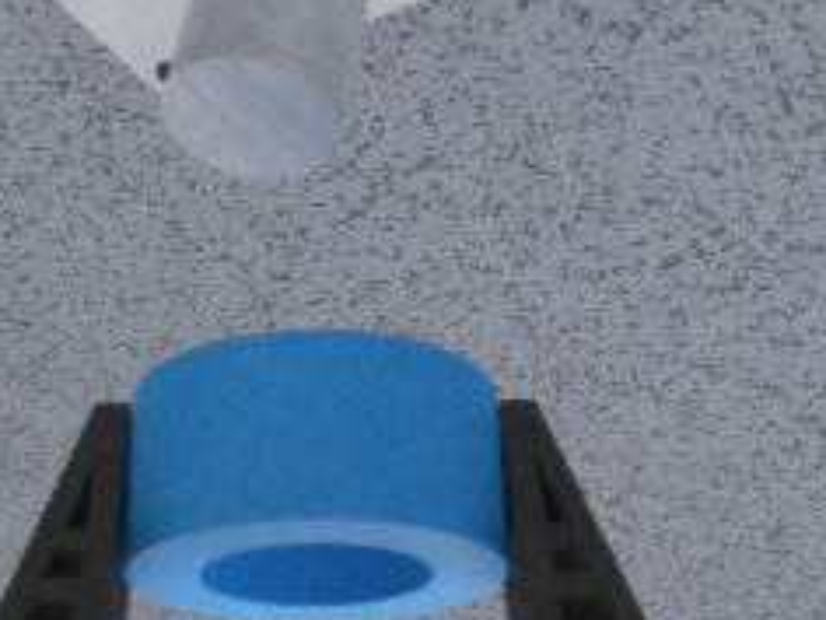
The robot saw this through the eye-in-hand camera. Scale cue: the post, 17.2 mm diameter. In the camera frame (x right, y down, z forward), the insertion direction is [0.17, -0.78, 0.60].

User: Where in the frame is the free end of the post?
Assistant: (250, 121)
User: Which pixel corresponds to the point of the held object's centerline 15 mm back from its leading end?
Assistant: (316, 560)
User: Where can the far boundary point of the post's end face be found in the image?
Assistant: (240, 175)
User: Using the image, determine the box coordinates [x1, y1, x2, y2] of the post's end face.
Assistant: [160, 58, 341, 179]
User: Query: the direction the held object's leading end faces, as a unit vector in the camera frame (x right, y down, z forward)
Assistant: [-0.01, -0.88, 0.48]
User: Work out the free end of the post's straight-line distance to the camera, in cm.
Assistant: 15.2 cm
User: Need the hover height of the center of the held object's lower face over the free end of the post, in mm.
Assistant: 20 mm
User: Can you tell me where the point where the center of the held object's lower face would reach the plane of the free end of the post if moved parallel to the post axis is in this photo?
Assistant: (348, 228)
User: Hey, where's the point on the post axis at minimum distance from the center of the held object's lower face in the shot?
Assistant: (205, 296)
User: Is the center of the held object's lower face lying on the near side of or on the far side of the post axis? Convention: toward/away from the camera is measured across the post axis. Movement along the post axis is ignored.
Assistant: Far side
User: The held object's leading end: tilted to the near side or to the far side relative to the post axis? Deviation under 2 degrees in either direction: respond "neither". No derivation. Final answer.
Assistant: Near side
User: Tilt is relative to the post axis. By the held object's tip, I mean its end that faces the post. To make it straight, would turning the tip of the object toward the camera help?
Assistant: No
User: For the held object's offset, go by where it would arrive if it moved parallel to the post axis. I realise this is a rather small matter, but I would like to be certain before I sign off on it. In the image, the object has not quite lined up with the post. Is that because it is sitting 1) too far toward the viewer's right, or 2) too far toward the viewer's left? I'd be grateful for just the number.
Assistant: 1
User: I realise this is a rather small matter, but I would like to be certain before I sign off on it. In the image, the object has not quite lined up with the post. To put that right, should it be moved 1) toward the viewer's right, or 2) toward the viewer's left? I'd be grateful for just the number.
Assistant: 2
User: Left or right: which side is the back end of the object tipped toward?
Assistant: Right
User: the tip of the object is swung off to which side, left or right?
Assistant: left
